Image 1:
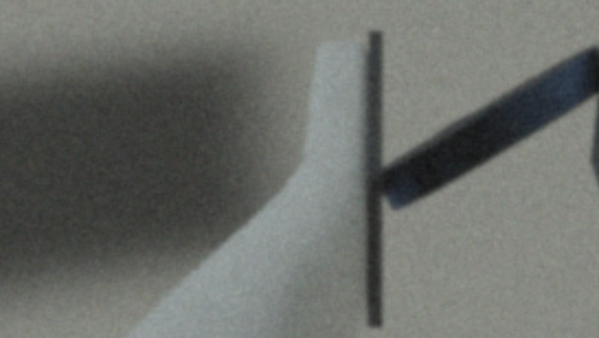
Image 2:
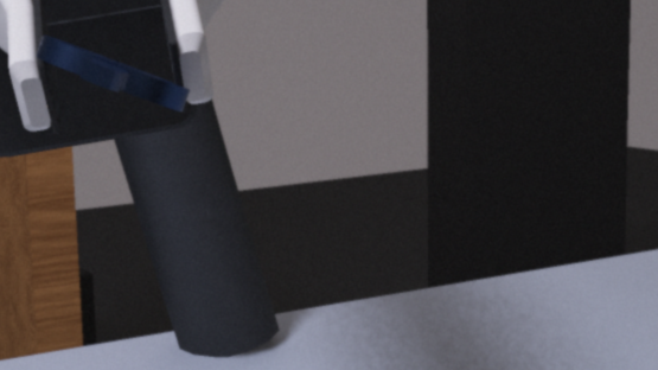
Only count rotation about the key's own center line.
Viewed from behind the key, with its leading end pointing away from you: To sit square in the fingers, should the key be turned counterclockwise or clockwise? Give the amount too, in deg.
30° clockwise
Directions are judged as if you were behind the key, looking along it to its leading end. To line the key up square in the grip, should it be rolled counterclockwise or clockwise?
clockwise
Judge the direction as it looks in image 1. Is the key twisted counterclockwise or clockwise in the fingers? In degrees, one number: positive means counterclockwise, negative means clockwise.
+30
